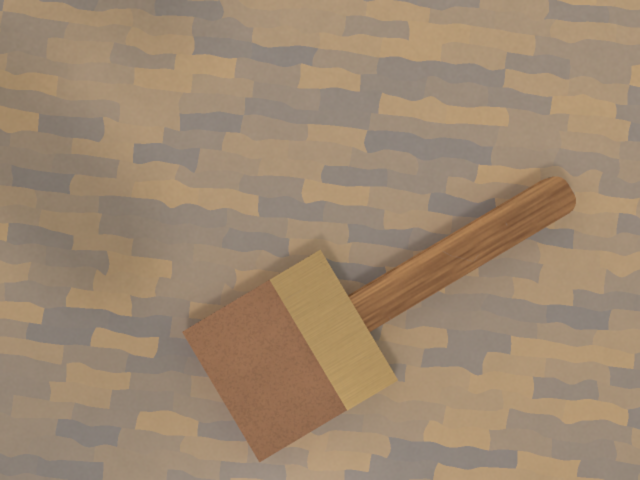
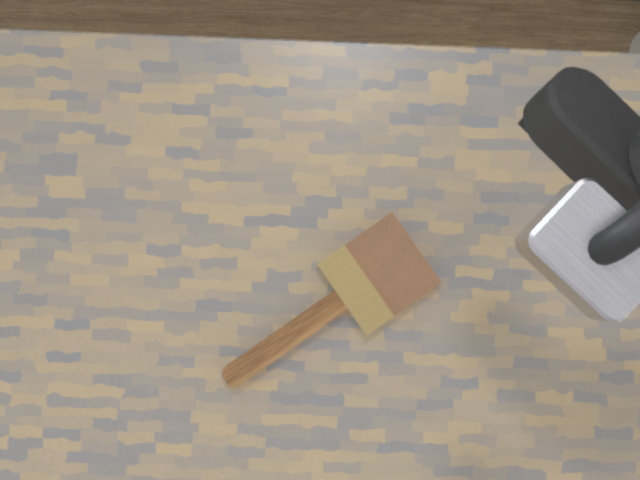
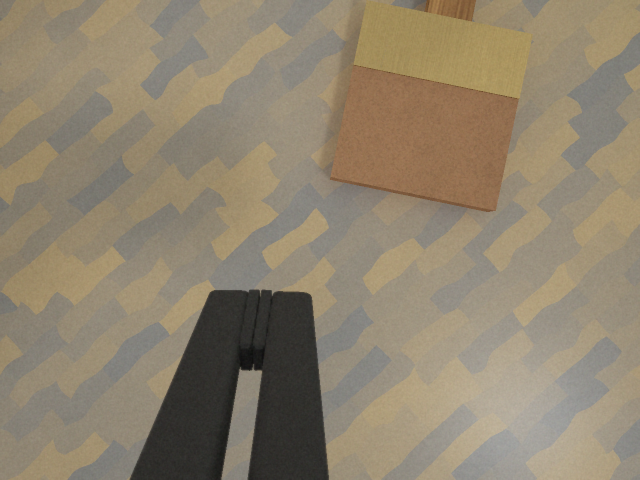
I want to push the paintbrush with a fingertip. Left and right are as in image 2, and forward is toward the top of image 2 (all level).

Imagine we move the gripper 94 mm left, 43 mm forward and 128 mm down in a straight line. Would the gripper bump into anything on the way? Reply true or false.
false
